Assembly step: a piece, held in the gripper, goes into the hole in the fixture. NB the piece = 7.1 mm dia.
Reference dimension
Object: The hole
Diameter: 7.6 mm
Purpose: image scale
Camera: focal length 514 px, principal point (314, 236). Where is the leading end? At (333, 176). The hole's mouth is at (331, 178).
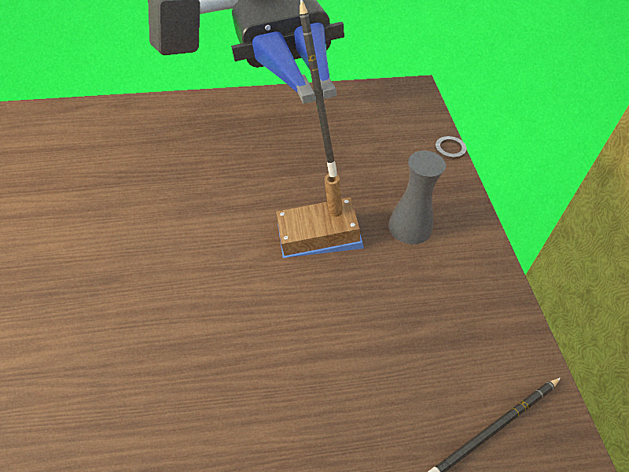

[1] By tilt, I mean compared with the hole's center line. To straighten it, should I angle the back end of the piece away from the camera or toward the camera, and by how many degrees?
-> Toward the camera, 20 degrees
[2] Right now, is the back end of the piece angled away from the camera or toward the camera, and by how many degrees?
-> Away from the camera, 20 degrees
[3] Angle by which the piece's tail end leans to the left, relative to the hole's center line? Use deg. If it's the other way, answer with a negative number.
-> 4
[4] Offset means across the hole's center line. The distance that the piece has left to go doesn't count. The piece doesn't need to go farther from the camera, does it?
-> Yes, it does.
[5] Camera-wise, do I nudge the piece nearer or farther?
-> farther
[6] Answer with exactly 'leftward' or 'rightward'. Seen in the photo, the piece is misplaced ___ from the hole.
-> rightward
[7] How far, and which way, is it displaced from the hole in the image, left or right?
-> 1.6 mm right
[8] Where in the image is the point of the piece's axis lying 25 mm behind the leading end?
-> (328, 150)
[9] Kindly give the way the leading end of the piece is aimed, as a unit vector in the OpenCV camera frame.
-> [0.18, 0.82, 0.54]
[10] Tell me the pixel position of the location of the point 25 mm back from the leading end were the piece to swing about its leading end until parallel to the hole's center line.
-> (331, 155)
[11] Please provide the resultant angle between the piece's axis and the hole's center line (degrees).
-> 20
